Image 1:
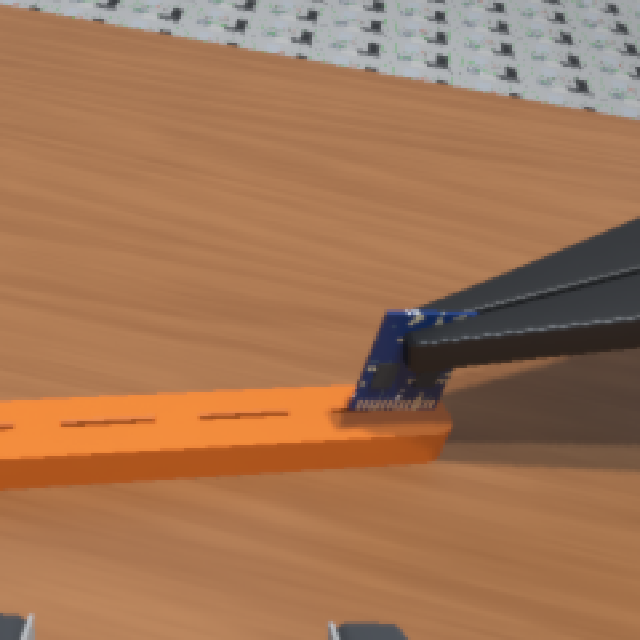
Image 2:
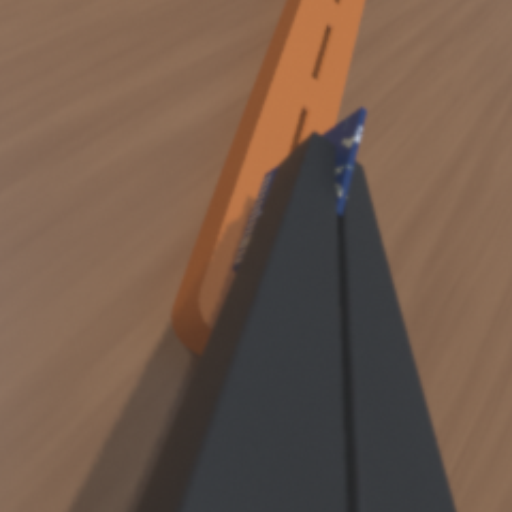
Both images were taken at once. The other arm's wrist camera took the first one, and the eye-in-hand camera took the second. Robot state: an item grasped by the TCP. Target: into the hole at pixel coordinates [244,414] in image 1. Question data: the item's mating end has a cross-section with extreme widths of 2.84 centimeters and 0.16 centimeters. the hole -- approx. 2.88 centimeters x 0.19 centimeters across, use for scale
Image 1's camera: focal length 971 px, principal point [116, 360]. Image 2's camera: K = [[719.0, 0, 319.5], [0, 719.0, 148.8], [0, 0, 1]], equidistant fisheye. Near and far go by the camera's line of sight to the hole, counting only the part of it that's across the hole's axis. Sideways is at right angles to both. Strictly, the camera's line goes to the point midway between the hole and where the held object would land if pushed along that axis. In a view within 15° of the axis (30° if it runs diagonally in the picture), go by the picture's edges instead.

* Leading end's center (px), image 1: [391, 408]
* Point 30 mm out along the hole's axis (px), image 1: [261, 339]
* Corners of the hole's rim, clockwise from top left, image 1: [199, 414], [286, 409], [288, 413], [200, 418]
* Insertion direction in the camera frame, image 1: [-0.09, 0.77, 0.63]
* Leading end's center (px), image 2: [251, 221]
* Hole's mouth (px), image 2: [297, 141]
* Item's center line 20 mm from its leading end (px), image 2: [302, 189]
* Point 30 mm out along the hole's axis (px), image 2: [367, 89]
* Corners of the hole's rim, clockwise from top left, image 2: [304, 106], [309, 110], [289, 180], [283, 176]
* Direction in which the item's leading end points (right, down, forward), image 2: [-0.62, 0.42, 0.67]
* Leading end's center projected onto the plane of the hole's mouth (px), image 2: [228, 237]
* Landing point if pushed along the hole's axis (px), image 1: [383, 431]

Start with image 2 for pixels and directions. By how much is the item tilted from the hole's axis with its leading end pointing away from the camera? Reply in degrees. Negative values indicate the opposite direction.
3

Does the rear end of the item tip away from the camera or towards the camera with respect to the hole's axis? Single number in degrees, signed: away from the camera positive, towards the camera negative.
-3
